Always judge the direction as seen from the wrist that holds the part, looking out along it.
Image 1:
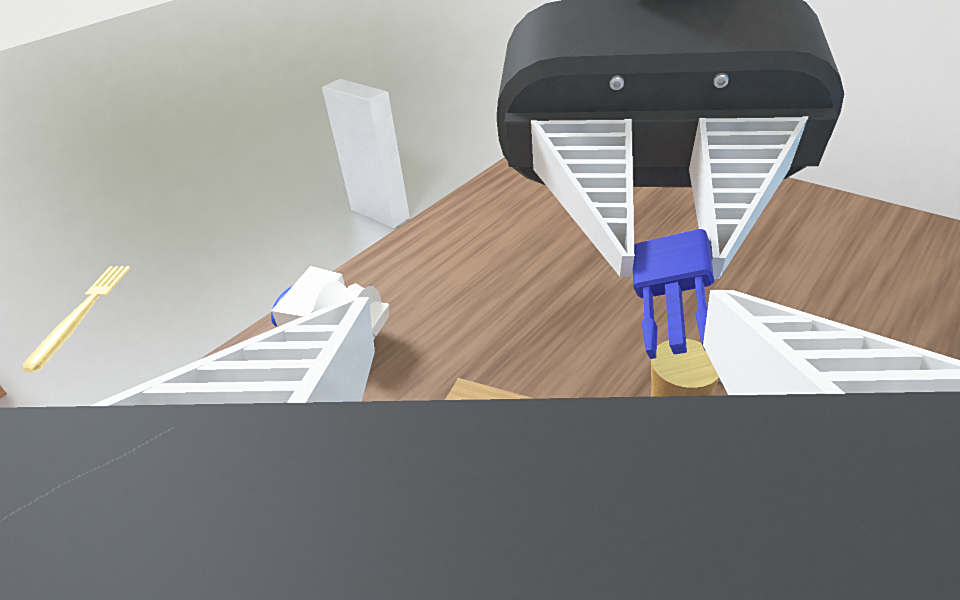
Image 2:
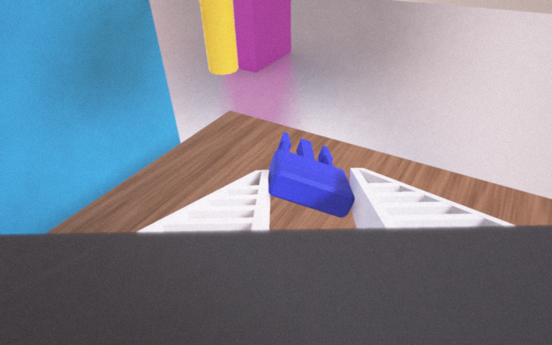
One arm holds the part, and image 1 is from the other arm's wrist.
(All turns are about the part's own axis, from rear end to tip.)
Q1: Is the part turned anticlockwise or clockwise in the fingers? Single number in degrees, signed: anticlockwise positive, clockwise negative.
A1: -21
